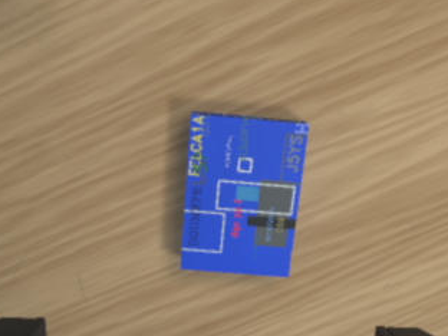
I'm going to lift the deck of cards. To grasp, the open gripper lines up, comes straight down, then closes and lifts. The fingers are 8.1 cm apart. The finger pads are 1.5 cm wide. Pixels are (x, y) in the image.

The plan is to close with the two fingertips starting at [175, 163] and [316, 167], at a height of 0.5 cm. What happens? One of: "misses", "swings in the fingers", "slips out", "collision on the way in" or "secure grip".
secure grip
